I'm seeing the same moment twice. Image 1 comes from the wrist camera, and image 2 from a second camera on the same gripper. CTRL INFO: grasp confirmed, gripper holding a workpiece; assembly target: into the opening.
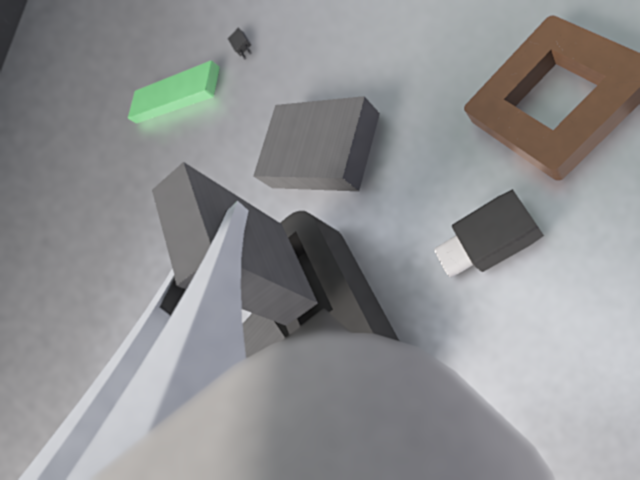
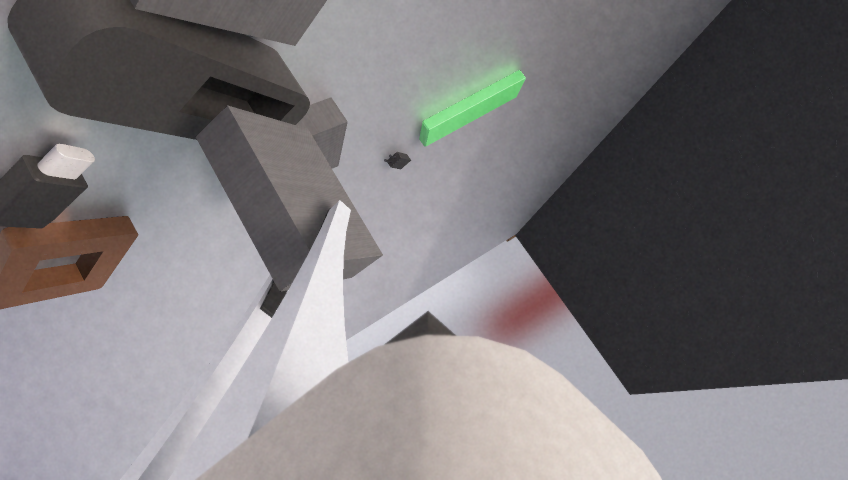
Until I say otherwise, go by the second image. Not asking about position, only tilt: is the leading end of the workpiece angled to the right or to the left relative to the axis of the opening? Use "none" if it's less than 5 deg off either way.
none
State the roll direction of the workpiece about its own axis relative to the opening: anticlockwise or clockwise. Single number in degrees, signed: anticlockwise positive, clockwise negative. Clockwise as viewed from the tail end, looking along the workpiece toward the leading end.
0
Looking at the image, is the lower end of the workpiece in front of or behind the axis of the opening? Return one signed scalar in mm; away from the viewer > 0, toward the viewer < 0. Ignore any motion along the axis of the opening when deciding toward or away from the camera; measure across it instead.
0.1
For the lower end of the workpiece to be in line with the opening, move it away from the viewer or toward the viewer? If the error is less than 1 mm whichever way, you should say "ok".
ok
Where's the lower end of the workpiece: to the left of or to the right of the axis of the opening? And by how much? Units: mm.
Left, 0.1 mm
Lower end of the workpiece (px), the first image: (283, 272)
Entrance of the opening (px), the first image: (299, 279)
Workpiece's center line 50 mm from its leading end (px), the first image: (201, 230)
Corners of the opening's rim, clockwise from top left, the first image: (269, 252), (295, 230), (333, 309), (302, 332)
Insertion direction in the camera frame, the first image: [0.55, 0.31, 0.77]
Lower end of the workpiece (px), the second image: (257, 132)
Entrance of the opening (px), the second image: (242, 108)
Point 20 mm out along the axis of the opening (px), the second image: (268, 150)
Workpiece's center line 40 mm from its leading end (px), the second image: (308, 223)
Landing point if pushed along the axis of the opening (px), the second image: (242, 108)
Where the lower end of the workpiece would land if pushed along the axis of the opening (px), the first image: (299, 278)
